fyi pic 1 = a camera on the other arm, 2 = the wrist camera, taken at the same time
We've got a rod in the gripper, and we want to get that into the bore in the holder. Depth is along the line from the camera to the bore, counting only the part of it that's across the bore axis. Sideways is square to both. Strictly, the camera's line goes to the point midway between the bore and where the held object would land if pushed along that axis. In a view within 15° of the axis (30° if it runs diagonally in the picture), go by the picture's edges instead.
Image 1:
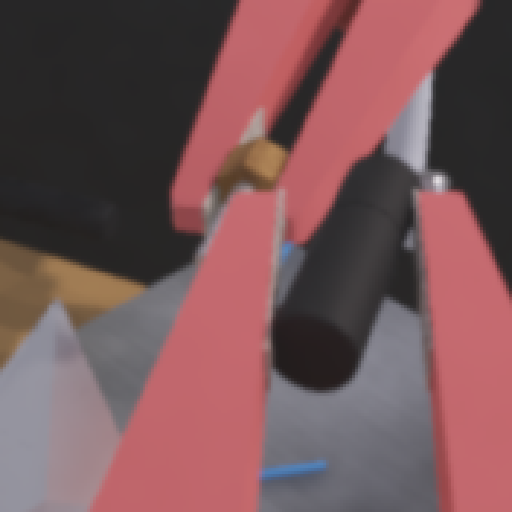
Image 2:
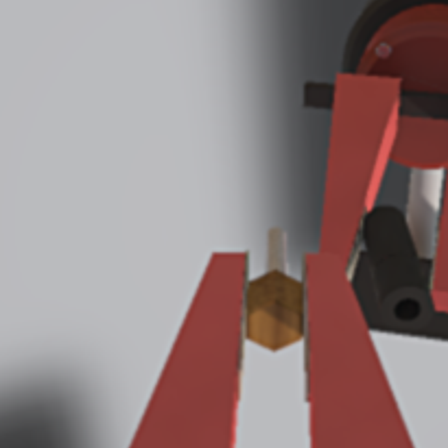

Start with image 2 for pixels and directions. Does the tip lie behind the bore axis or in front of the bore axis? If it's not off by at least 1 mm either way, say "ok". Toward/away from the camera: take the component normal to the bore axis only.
In front
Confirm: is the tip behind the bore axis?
No
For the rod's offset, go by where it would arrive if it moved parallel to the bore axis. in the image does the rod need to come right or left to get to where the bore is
right
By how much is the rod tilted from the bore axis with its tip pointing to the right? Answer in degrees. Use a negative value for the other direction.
2
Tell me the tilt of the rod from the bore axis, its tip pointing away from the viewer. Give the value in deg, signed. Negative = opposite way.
-1
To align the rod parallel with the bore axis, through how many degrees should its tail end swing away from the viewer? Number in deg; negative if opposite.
-1
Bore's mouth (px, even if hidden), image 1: (383, 188)
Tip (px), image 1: (206, 263)
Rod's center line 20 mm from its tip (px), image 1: (242, 198)
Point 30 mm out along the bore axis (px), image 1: (422, 100)
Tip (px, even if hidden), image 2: (276, 235)
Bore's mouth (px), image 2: (407, 309)
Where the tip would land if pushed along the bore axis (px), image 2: (275, 235)
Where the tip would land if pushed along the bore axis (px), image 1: (206, 264)
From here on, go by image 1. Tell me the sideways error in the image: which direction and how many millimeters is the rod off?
Left, 18.8 mm
